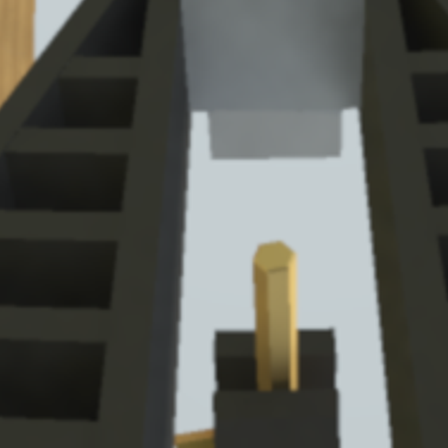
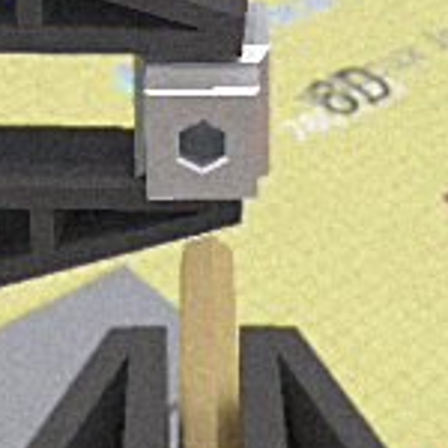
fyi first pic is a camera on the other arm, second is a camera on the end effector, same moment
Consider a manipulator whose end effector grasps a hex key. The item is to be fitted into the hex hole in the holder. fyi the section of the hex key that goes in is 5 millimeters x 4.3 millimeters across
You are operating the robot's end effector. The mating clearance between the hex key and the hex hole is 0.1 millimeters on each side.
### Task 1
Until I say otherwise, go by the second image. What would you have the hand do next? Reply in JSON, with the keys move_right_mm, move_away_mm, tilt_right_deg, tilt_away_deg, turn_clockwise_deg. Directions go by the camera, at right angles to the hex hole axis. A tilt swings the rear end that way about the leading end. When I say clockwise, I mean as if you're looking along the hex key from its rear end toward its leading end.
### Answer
{"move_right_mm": -0.2, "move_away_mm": -0.4, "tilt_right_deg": 0, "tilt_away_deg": 0, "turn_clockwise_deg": -12}
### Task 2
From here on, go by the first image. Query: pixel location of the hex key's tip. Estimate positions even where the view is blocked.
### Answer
[274, 255]
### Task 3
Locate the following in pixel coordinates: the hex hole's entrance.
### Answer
[275, 119]
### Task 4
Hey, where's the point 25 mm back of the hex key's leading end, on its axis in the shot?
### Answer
[277, 375]
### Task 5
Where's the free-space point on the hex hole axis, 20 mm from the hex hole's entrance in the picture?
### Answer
[277, 245]
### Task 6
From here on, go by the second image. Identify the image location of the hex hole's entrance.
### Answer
[202, 146]
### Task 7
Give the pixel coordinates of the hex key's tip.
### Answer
[206, 256]
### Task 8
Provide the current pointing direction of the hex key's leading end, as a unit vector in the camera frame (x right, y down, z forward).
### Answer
[-0.04, -0.45, 0.89]
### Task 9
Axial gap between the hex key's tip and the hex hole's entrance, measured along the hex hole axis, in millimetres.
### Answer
22.0 mm
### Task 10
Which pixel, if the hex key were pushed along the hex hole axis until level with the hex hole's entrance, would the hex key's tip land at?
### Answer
[204, 150]
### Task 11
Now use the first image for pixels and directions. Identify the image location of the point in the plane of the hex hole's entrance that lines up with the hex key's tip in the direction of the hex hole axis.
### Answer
[270, 117]
